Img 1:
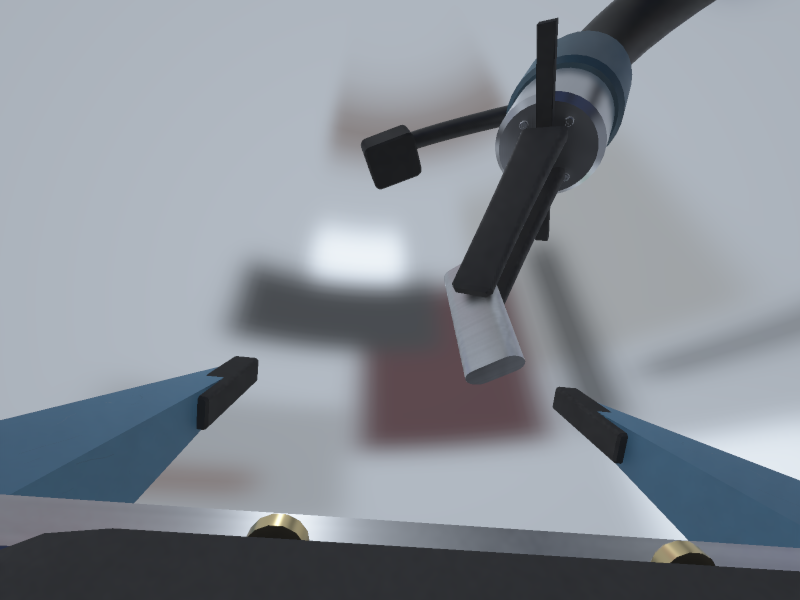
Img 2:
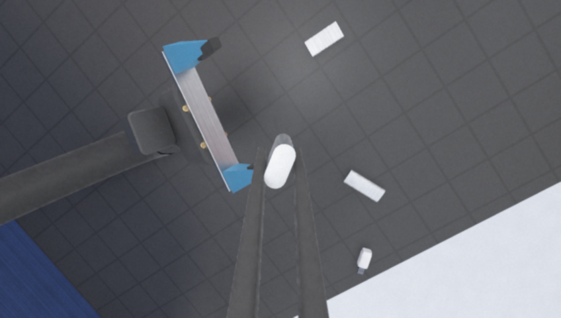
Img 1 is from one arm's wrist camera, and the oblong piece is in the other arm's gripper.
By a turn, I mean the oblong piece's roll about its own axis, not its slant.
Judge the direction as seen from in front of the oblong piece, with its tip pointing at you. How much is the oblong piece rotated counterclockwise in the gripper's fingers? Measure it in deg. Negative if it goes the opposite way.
21
